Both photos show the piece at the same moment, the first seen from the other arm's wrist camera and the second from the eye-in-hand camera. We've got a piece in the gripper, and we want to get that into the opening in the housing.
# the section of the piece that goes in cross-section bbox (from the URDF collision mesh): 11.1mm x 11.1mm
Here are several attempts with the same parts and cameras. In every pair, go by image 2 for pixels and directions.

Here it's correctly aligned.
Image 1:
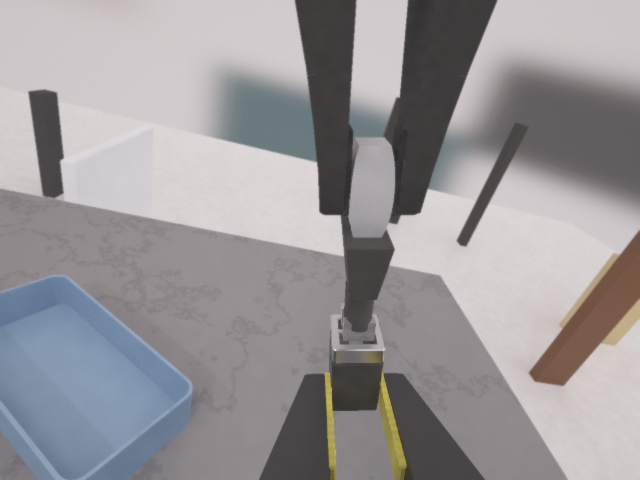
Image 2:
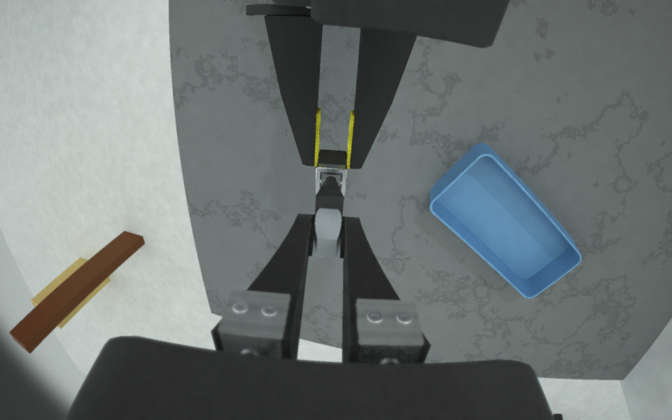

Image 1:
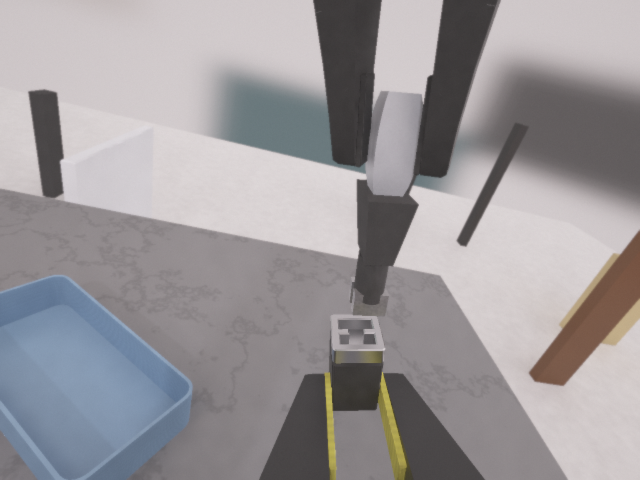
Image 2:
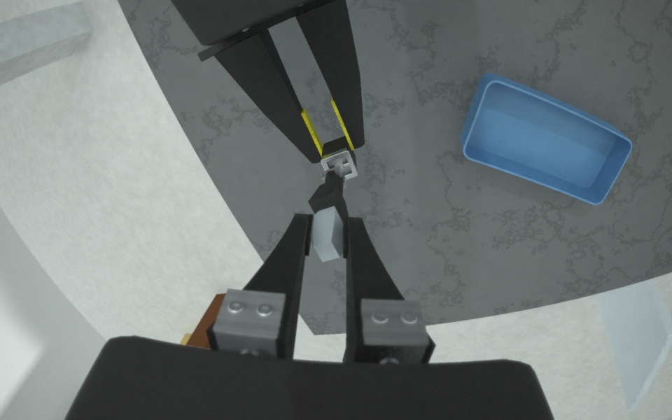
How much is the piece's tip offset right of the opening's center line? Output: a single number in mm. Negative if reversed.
-2.6
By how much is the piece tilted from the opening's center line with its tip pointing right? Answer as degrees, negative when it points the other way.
+2
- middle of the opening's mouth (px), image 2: (339, 168)
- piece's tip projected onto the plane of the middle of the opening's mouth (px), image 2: (335, 167)
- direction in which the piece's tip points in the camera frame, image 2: [0.05, -0.56, 0.82]
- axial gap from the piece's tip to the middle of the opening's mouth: 12.4 mm

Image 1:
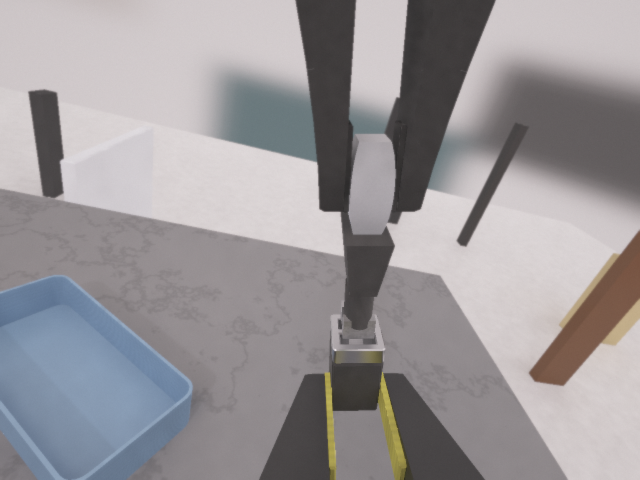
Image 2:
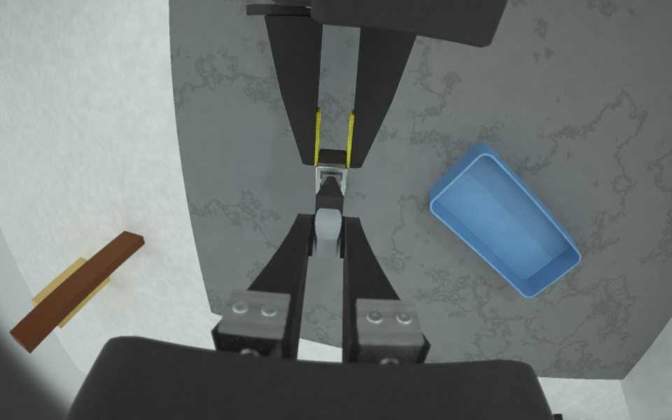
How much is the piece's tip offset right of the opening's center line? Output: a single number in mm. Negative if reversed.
+0.1
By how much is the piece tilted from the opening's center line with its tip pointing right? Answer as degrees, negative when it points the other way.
0
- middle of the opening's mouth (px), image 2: (330, 181)
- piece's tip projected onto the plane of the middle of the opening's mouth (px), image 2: (331, 181)
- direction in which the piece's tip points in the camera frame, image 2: [0.02, -0.48, 0.88]
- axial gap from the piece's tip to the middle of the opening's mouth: 1.2 mm

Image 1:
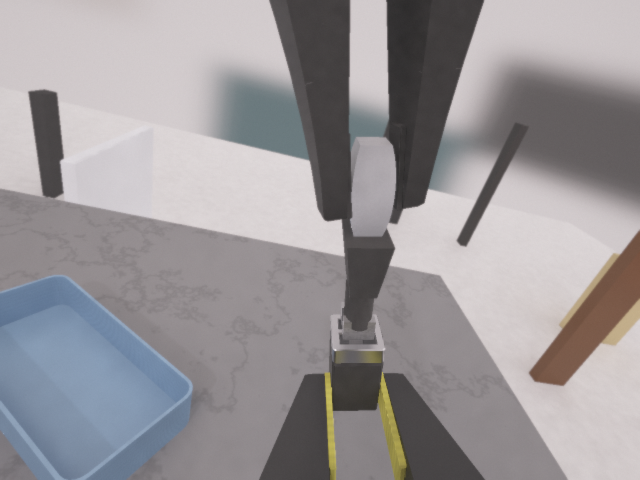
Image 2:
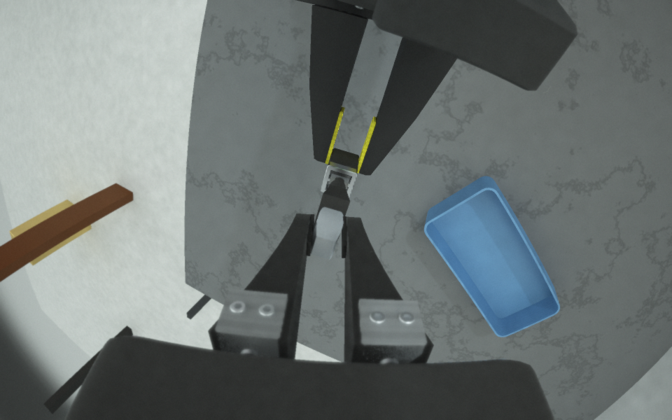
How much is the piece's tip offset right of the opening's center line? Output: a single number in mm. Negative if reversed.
0.0
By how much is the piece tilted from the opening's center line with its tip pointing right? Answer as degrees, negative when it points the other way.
0
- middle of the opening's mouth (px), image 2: (338, 182)
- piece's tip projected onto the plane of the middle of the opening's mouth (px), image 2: (338, 183)
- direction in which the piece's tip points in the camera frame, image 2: [0.10, -0.47, 0.88]
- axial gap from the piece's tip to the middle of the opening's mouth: 0.2 mm

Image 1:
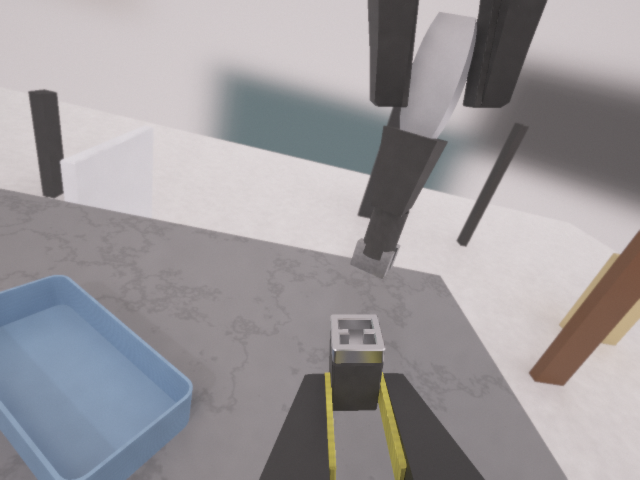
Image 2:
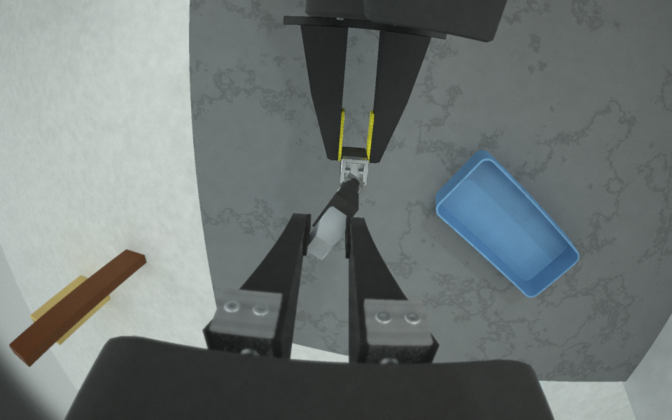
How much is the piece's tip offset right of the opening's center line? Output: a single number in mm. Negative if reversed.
-1.9
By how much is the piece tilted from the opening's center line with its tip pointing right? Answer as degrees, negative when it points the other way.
+15
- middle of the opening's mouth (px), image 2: (354, 172)
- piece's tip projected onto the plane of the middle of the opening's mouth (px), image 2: (351, 168)
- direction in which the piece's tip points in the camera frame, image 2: [0.26, -0.47, 0.85]
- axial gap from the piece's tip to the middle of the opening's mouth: 30.1 mm

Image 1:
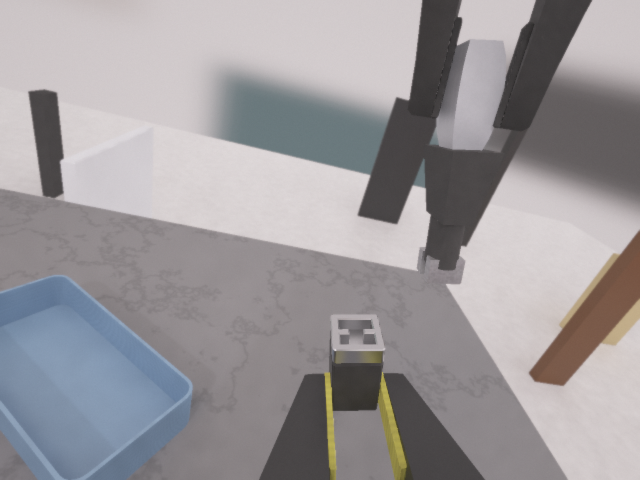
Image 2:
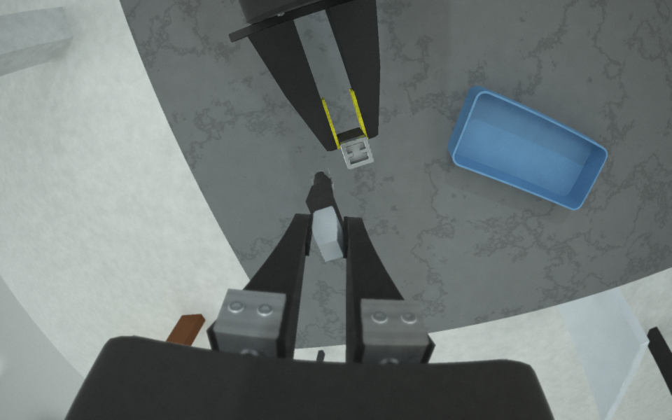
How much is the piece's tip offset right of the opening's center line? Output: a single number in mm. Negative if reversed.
-25.6
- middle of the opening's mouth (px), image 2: (357, 153)
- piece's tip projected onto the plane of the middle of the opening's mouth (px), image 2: (320, 165)
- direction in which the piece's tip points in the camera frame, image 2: [-0.09, -0.55, 0.83]
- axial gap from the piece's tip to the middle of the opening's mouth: 24.3 mm
